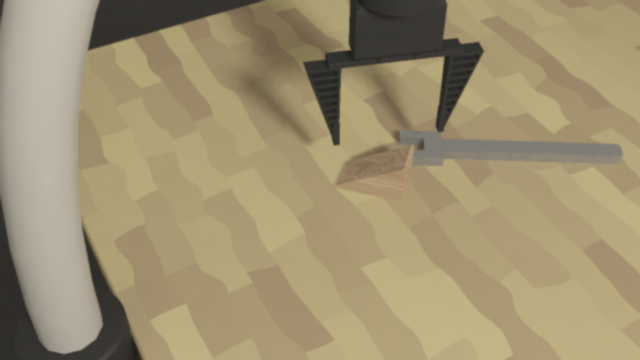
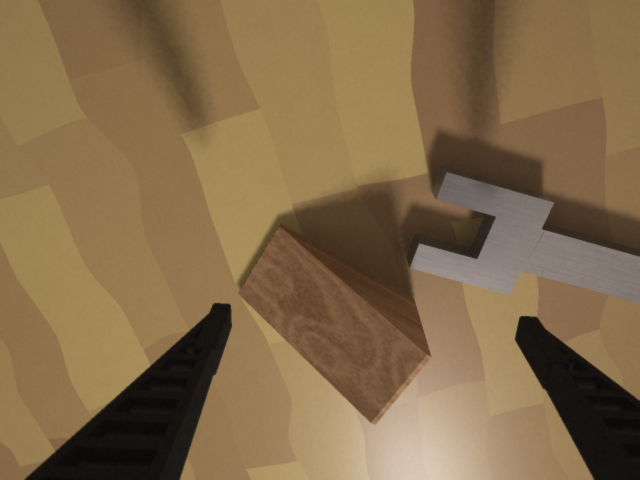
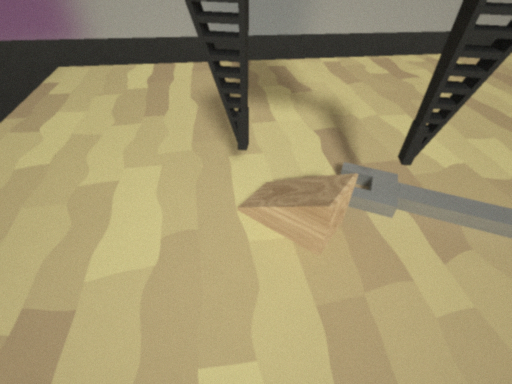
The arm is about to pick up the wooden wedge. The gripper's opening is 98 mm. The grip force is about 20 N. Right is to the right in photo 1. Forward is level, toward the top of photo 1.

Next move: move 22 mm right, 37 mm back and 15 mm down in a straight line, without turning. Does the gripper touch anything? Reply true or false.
false
